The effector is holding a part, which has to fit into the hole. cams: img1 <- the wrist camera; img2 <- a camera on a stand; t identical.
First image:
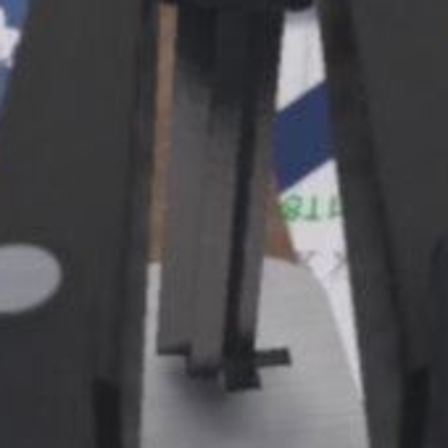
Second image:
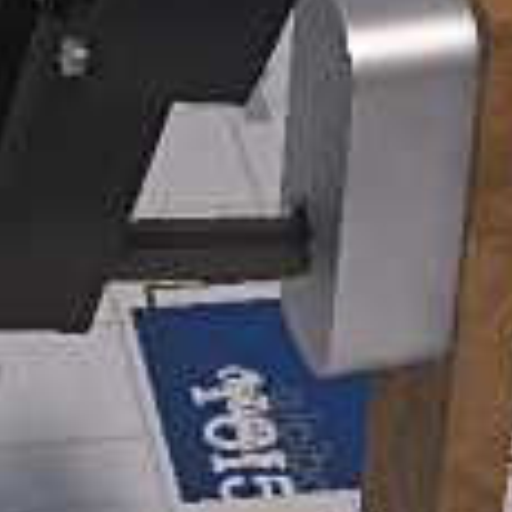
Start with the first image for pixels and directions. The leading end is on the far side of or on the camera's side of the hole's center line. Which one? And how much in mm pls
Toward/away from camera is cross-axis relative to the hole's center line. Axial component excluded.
far side, 1.1 mm
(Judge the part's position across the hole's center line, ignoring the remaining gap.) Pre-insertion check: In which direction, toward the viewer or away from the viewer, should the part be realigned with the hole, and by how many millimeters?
Toward the viewer, 1.1 mm
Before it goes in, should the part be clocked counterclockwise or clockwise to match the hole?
counterclockwise
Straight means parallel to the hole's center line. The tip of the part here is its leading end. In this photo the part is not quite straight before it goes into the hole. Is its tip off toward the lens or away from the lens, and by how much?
Away from the lens, 3.2°
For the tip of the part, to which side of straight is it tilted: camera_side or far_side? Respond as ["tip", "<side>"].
["tip", "far_side"]
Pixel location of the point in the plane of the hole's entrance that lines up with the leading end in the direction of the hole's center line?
(204, 356)
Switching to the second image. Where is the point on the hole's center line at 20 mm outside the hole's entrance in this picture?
(158, 244)
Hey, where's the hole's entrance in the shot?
(302, 224)
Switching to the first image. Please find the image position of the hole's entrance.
(239, 361)
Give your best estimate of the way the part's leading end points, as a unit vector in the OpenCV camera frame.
[-0.10, 0.93, 0.36]
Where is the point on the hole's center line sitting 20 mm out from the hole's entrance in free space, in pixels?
(233, 161)
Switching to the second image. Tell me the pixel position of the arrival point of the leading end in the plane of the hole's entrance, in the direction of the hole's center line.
(308, 245)
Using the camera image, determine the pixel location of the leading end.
(304, 246)
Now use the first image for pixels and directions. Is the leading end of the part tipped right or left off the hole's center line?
left
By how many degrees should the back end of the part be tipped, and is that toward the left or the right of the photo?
5.4°, toward the left.
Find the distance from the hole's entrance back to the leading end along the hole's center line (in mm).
0.6 mm
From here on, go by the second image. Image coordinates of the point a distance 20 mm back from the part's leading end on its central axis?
(157, 250)
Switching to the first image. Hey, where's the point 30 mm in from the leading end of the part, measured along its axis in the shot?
(227, 52)
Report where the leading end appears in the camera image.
(204, 351)
